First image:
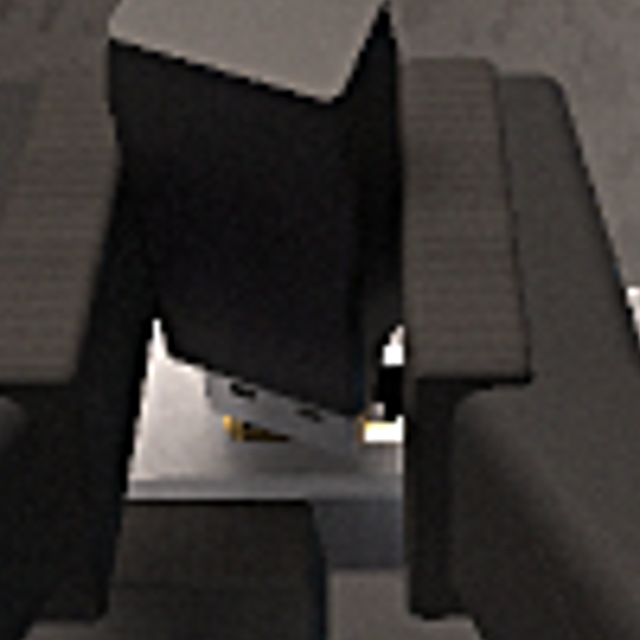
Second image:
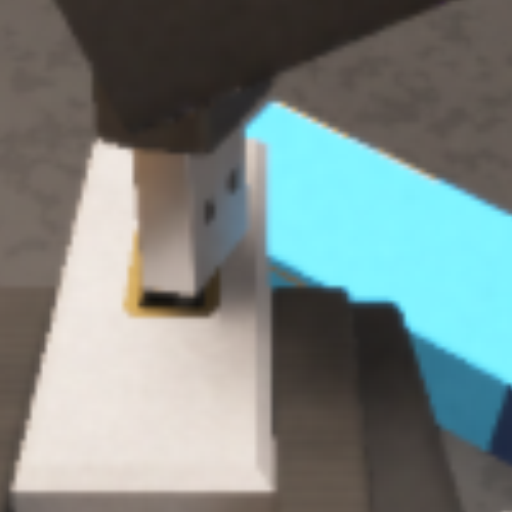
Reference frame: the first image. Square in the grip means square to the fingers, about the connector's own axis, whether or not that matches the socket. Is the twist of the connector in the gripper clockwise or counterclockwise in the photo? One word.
clockwise
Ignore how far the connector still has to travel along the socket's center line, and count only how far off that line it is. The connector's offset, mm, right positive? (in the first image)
-2 mm
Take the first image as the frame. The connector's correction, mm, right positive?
2 mm
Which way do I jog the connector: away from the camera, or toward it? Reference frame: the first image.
away
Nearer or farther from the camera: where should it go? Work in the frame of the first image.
farther
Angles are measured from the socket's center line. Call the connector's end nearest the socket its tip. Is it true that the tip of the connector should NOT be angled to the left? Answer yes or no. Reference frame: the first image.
yes
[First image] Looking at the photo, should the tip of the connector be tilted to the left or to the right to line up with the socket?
To the right.
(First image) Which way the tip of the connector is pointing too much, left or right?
It points too much to the left.
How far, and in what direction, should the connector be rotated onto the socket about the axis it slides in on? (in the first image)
19 degrees counterclockwise
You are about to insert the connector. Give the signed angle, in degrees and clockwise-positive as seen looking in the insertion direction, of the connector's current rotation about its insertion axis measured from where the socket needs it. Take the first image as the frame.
+19°
